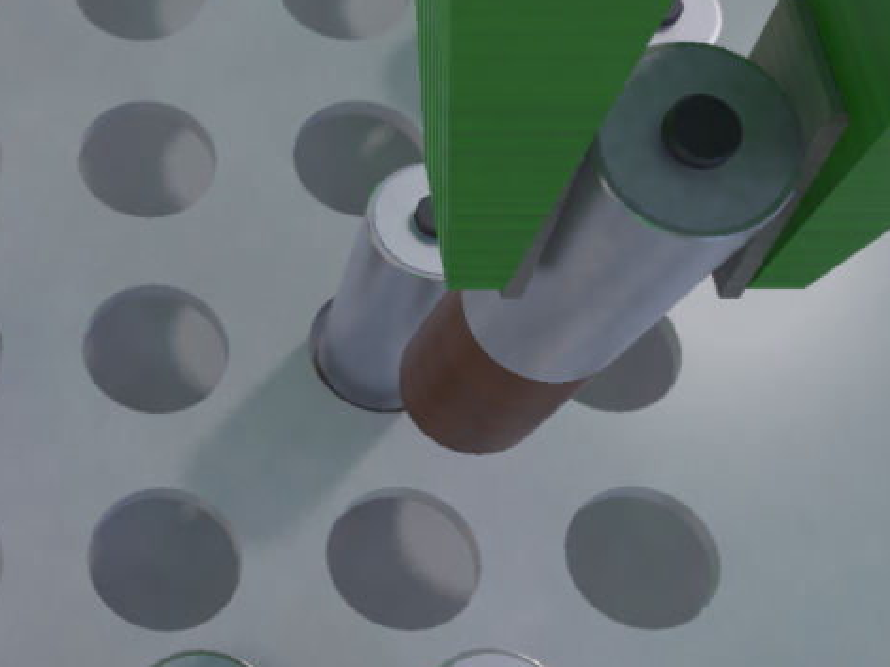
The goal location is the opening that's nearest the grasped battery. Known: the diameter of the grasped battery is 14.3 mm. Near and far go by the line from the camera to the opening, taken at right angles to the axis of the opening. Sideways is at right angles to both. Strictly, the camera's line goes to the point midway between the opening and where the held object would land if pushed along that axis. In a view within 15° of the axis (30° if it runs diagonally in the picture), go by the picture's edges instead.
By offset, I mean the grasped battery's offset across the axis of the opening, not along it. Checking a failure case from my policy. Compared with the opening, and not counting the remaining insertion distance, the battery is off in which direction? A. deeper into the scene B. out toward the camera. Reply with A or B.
A
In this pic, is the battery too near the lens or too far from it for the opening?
Too far
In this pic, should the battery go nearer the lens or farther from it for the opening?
Nearer
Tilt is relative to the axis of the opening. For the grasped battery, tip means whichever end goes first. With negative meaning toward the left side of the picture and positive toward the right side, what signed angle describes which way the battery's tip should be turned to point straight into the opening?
+6°
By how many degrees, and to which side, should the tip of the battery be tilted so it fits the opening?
6° to the right
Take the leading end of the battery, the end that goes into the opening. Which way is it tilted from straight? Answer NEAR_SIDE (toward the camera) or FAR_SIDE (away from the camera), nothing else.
FAR_SIDE
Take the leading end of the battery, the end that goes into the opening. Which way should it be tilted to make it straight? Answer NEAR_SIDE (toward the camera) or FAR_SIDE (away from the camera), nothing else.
NEAR_SIDE
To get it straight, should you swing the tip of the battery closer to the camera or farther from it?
closer
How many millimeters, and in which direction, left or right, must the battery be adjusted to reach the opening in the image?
2.9 mm, right
